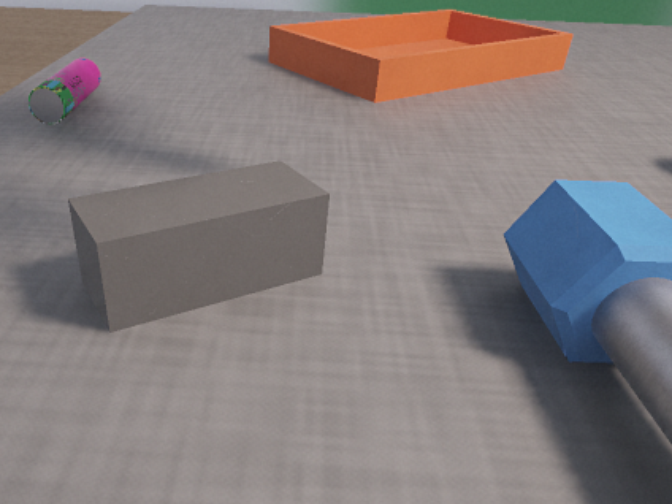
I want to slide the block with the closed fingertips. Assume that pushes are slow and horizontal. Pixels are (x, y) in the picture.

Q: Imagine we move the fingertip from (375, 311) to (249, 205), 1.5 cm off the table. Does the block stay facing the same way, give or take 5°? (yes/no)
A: no
